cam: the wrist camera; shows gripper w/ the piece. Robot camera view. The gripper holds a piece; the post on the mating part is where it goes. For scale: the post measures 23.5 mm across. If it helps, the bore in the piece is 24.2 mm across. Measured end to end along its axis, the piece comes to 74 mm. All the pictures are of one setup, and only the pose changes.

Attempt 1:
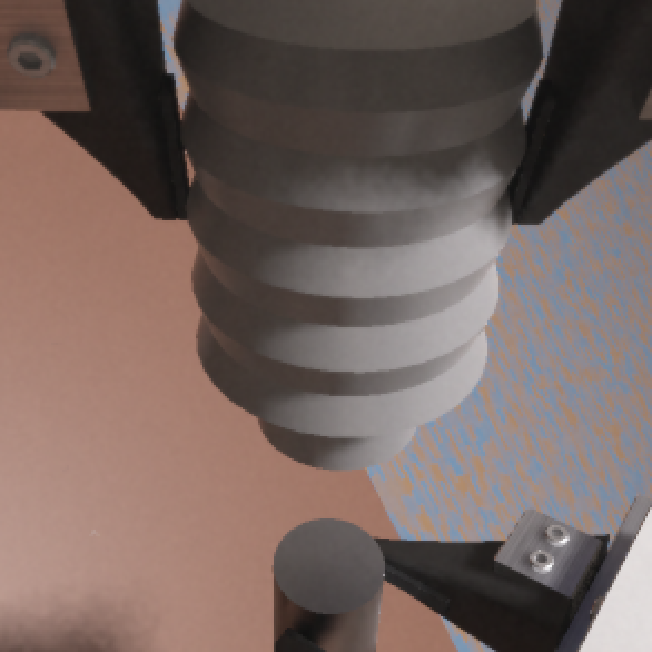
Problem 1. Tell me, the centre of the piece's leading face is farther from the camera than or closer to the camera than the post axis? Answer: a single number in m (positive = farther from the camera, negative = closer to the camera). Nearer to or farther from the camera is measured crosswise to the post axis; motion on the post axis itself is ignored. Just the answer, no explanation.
0.0000

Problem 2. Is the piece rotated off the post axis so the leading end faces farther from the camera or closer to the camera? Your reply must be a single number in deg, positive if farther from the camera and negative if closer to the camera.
0.0

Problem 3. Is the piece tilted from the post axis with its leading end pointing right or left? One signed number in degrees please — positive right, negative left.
0.0
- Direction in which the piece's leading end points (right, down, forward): [-0.01, 0.81, 0.59]

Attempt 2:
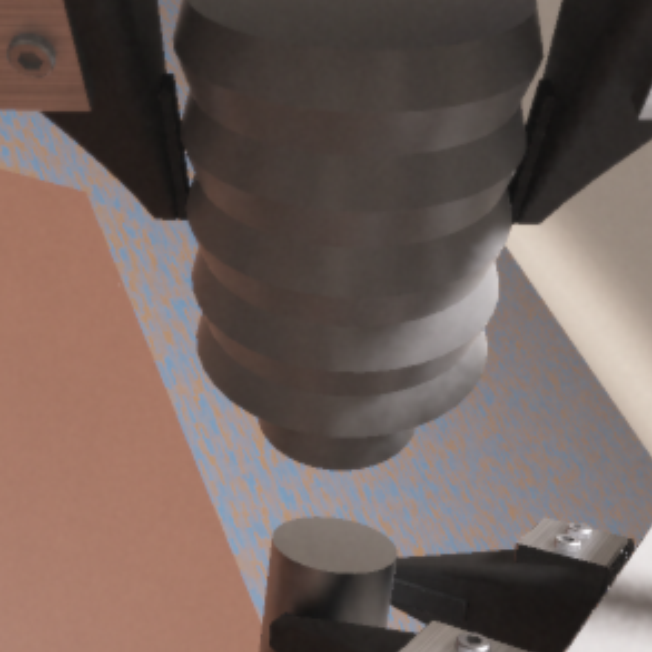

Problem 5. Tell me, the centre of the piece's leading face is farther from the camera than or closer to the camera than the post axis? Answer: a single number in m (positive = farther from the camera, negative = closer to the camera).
-0.0037

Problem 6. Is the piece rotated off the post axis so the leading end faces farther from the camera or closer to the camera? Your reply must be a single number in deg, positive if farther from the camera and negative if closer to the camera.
28.6

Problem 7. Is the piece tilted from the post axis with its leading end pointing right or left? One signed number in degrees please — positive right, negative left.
2.7
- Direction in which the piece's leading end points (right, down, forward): [-0.01, 0.81, 0.59]

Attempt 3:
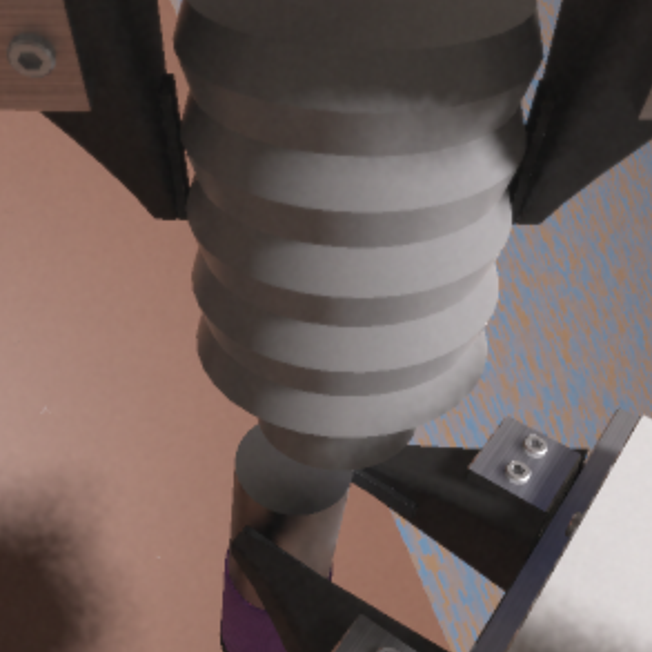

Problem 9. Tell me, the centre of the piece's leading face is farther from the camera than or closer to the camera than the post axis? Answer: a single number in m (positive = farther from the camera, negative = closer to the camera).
-0.0018

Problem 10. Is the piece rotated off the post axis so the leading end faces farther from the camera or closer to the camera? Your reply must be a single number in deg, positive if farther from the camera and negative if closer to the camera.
-6.9

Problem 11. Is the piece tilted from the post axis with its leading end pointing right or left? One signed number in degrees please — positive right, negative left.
5.6
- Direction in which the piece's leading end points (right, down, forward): [-0.01, 0.81, 0.59]

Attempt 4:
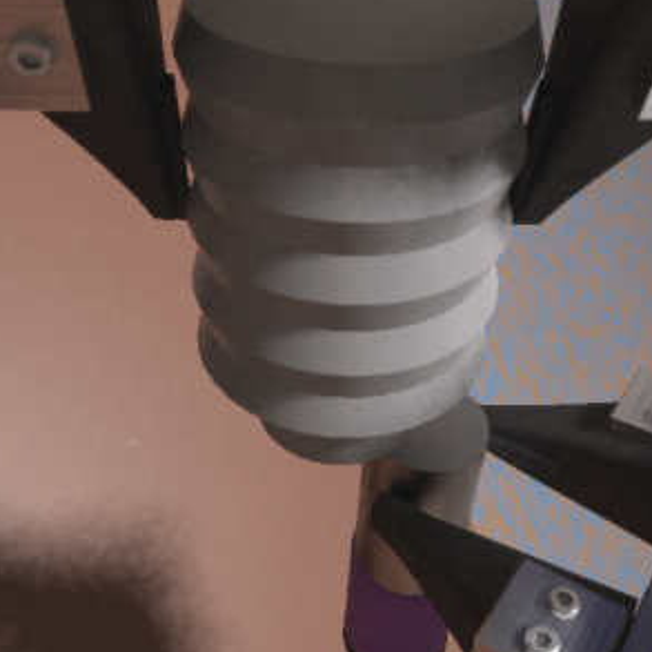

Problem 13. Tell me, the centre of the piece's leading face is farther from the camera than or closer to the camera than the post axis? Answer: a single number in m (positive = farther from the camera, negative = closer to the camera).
-0.0065

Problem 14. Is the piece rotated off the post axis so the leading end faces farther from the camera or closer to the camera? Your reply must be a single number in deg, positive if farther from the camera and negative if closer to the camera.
0.0

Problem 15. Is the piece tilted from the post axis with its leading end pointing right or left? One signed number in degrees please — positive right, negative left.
0.0
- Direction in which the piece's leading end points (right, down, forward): [-0.01, 0.78, 0.62]
